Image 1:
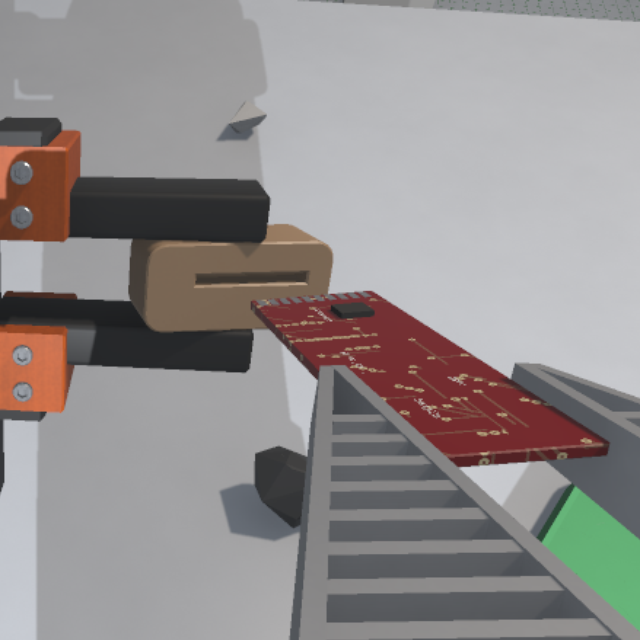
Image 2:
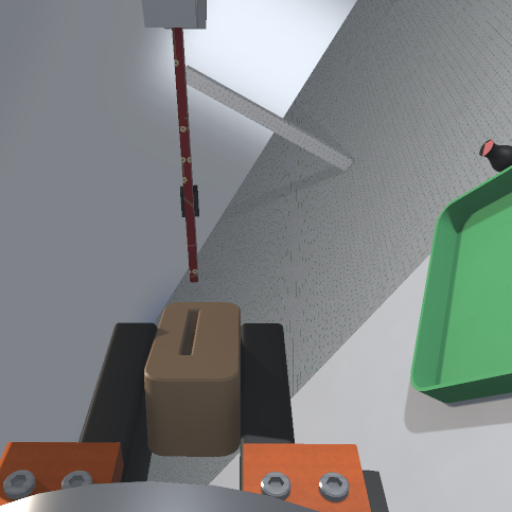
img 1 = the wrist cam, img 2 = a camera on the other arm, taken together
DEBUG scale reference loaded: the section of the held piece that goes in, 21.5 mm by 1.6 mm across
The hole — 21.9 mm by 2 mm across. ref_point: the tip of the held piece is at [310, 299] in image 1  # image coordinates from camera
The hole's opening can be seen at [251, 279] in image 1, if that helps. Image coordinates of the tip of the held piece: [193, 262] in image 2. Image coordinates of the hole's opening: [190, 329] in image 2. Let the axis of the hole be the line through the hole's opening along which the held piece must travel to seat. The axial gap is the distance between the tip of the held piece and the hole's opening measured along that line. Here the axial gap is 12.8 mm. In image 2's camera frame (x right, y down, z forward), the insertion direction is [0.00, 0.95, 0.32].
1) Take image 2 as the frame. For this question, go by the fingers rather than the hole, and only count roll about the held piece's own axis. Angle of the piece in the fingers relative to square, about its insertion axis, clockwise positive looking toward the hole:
-5°
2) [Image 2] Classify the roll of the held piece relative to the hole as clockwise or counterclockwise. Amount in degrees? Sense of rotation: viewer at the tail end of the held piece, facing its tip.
Counterclockwise, 5°
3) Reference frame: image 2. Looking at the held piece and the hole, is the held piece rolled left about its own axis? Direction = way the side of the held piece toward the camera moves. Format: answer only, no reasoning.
No
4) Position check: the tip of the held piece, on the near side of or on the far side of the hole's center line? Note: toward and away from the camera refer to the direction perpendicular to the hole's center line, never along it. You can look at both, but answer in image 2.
Far side
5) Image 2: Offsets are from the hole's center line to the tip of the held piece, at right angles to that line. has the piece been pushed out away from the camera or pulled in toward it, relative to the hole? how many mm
pushed out away from the camera, 6.5 mm
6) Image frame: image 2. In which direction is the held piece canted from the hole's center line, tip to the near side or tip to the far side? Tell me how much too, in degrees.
Far side, 4°
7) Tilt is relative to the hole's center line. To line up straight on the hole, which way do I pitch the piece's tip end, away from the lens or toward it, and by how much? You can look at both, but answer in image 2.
Toward the lens, 4°
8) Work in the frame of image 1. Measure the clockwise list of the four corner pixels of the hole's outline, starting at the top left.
[196, 275], [307, 272], [306, 282], [195, 285]
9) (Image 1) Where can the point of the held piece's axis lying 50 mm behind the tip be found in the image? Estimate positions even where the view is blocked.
[440, 404]
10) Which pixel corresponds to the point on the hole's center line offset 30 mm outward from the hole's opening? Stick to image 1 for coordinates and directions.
[313, 329]
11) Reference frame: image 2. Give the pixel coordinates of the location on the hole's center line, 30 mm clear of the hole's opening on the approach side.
[186, 187]
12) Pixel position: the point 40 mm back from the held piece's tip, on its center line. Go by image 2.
[180, 62]
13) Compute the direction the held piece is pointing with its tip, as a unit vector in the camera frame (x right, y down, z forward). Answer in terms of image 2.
[0.03, 0.92, 0.40]
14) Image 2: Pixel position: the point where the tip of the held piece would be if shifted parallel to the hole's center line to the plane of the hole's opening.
[195, 317]
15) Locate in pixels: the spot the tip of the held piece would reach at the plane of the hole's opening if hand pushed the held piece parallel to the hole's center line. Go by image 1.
[284, 280]
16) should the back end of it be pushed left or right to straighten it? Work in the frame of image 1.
right
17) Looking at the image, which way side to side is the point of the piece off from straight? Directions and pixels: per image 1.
Right
